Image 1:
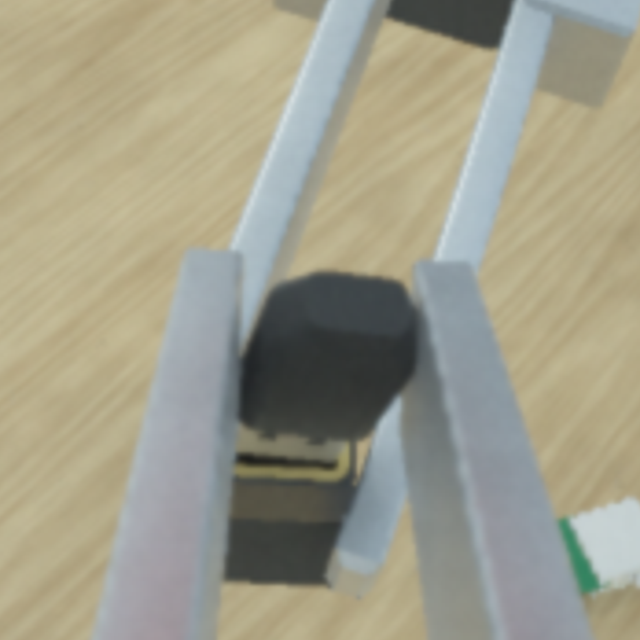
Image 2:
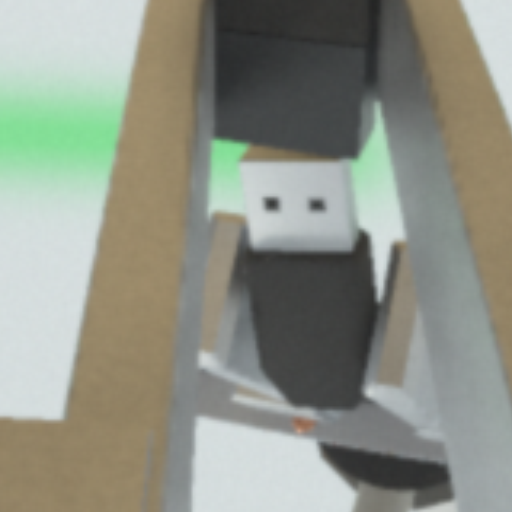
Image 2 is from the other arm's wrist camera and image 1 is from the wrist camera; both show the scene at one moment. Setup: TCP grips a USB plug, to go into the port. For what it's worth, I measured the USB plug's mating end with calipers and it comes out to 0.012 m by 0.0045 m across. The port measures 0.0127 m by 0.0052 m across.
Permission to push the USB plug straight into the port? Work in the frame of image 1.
No. Tilt the USB plug's tail end 10 deg left, pivoting on its tip. Then push it straight in.
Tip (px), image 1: (282, 438)
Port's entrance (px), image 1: (282, 446)
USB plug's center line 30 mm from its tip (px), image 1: (346, 324)
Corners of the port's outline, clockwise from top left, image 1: (226, 421), (339, 427), (338, 470), (223, 465)
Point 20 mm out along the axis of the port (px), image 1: (287, 373)
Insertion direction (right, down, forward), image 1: [-0.01, 0.47, 0.88]
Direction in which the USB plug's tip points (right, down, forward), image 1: [-0.17, 0.45, 0.88]
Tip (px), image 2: (293, 151)
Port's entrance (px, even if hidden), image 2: (294, 133)
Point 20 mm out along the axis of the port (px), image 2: (287, 282)
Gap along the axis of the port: 2.2 mm
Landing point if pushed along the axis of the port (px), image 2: (293, 133)
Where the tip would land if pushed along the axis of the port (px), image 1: (282, 445)
